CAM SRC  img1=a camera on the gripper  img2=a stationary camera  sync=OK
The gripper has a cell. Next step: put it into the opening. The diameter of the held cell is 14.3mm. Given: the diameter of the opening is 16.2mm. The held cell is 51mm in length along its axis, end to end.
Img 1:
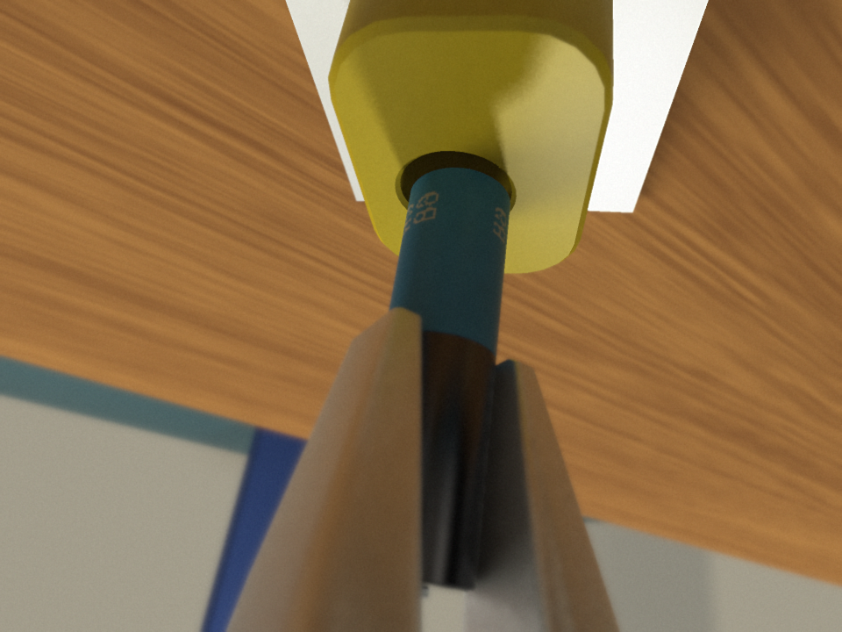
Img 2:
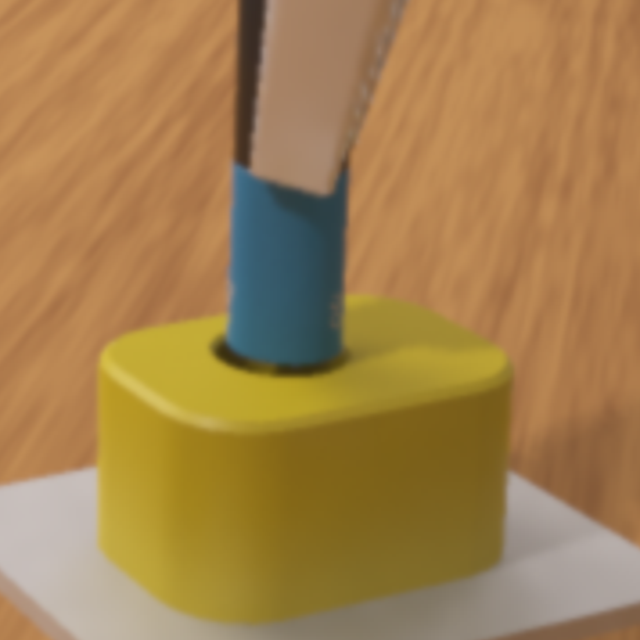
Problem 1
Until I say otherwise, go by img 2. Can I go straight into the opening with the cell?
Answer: Yes. It's lined up and straight, so push it straight in.
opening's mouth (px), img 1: (455,194)
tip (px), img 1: (460,199)
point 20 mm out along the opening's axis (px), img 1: (437,318)
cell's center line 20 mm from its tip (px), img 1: (442,325)
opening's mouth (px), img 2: (279,350)
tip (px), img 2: (284,345)
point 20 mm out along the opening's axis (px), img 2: (285,199)
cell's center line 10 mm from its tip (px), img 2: (287,269)
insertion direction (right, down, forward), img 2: [0.01, 0.97, 0.22]
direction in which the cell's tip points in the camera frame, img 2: [0.01, 0.97, 0.22]
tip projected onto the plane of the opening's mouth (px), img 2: (284,353)
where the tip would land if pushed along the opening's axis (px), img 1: (460,193)
